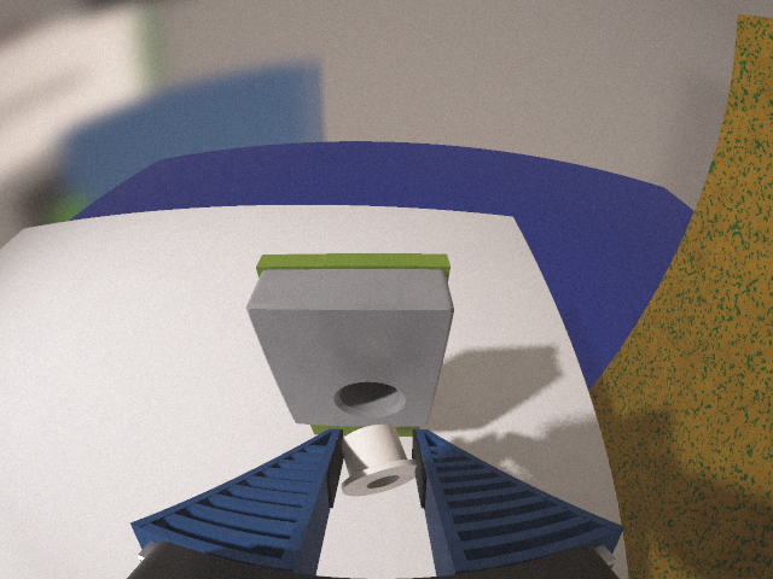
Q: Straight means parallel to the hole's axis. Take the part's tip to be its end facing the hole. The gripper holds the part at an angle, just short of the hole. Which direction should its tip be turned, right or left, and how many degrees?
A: Right, 17 degrees
